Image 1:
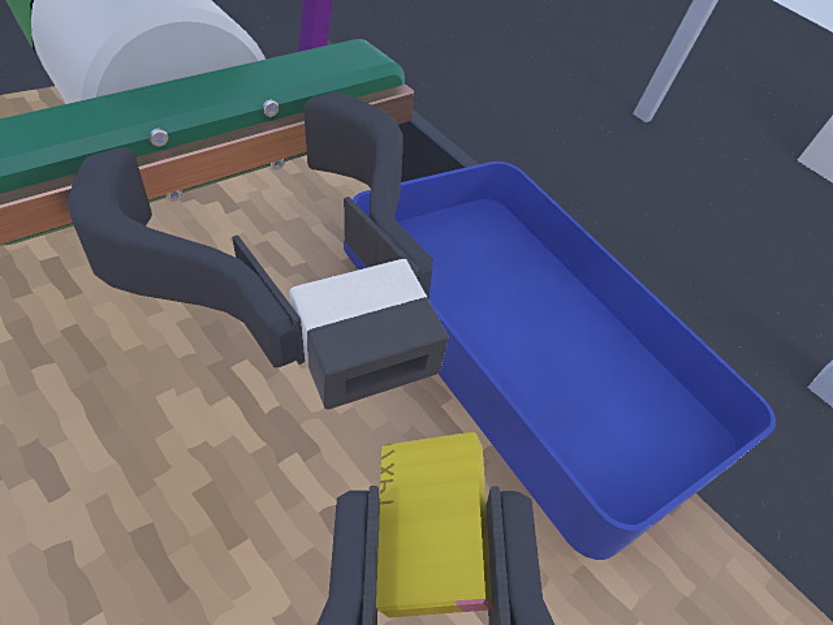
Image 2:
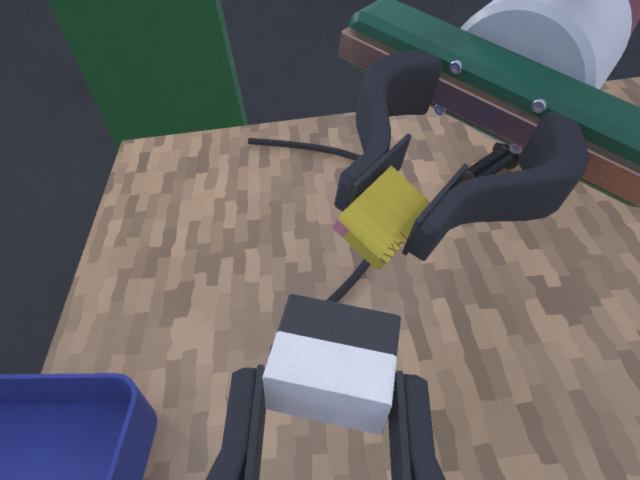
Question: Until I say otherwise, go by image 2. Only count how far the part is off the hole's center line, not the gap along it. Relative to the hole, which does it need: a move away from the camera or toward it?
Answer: away

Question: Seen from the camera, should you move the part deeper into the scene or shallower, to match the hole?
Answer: Deeper

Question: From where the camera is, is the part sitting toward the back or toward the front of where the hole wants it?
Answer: front

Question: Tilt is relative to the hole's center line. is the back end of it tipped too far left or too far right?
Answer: right
